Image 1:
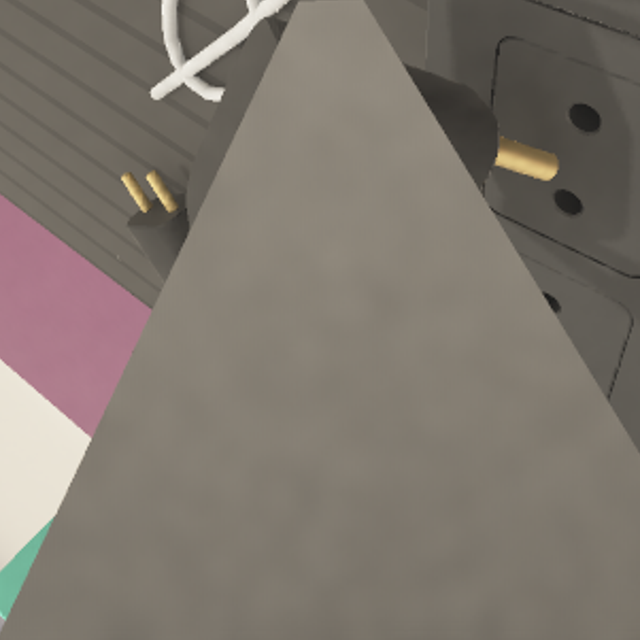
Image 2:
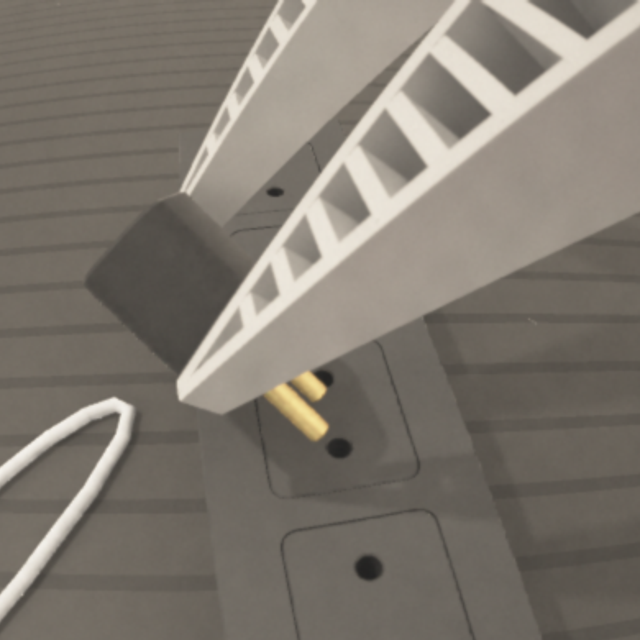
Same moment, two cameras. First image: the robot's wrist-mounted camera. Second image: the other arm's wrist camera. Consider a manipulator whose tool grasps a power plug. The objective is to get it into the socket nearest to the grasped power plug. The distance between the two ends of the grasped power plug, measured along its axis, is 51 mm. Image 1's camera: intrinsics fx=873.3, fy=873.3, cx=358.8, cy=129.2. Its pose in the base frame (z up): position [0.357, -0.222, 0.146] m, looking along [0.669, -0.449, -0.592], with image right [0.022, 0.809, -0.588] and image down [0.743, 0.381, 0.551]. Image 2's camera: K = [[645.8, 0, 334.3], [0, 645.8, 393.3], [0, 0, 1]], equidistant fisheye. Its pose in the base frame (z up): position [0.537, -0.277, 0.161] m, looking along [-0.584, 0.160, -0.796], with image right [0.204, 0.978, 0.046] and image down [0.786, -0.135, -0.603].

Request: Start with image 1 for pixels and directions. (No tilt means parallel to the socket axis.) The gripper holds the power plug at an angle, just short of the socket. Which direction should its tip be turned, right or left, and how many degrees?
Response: Left, 49 degrees

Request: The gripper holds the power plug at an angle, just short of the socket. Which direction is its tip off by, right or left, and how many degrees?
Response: Right, 49 degrees

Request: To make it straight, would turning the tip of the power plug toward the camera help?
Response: Yes

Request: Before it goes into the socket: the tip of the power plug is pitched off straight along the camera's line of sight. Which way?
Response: Away from the lens

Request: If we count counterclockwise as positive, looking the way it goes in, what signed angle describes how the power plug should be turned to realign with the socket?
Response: -2°

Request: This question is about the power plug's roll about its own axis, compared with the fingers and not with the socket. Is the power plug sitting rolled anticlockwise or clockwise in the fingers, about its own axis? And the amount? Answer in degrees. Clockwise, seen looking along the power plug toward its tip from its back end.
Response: Anticlockwise, 11°

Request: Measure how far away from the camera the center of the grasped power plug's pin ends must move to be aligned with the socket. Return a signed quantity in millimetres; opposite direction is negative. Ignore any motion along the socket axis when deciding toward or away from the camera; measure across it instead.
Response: -7.5

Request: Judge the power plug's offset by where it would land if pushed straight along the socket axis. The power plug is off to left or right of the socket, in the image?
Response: Left

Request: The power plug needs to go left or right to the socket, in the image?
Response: Right

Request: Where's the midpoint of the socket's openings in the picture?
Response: (574, 163)

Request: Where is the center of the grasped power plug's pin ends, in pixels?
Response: (522, 216)

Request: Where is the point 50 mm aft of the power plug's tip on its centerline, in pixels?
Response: (237, 133)

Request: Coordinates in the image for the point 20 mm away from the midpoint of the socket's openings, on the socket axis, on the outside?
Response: (515, 240)

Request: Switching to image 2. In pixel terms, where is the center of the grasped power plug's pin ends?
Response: (320, 413)

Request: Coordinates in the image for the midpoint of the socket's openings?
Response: (330, 411)

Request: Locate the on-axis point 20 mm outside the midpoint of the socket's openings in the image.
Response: (334, 351)

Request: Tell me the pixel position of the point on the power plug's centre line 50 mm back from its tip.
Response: (139, 238)

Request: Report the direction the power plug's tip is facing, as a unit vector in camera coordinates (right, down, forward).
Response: [0.68, 0.67, 0.29]

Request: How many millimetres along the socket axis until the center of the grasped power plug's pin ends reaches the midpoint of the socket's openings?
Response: 9.3 mm

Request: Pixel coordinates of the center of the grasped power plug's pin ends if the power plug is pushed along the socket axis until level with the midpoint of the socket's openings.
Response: (319, 438)

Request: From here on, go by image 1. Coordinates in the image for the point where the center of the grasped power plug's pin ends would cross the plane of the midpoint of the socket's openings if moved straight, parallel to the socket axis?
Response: (548, 183)
